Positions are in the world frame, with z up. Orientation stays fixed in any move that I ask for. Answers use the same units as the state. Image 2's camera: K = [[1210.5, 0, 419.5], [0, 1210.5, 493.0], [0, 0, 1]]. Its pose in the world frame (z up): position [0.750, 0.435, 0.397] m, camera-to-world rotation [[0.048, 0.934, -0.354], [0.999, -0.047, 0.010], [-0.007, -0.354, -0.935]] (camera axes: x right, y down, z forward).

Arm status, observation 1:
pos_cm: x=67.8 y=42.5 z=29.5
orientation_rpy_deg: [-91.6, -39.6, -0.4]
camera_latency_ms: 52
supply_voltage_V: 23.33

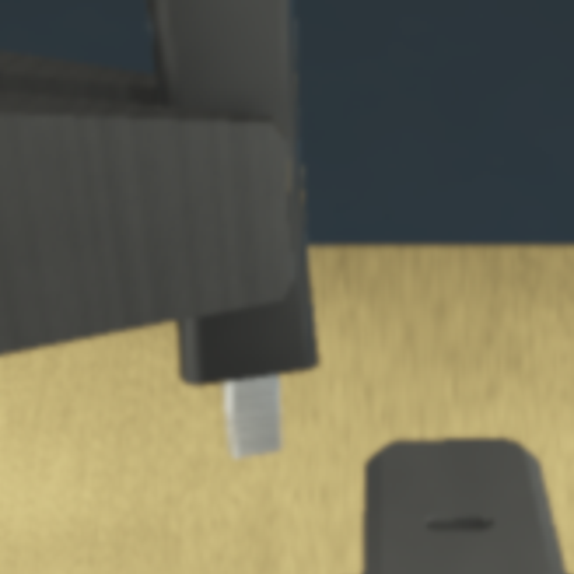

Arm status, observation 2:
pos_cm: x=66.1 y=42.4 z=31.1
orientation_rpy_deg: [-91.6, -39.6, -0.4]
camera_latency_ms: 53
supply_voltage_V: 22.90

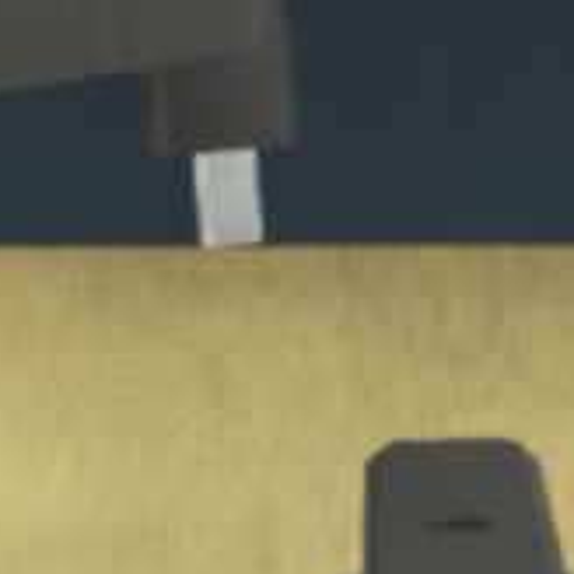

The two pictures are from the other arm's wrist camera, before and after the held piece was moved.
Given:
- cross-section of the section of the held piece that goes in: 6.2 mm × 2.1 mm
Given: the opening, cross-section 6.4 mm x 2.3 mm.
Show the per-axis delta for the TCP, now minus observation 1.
x=-1.7 y=-0.1 z=1.6

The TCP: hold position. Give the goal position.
x=66.1 y=42.4 z=31.1

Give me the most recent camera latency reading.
53 ms
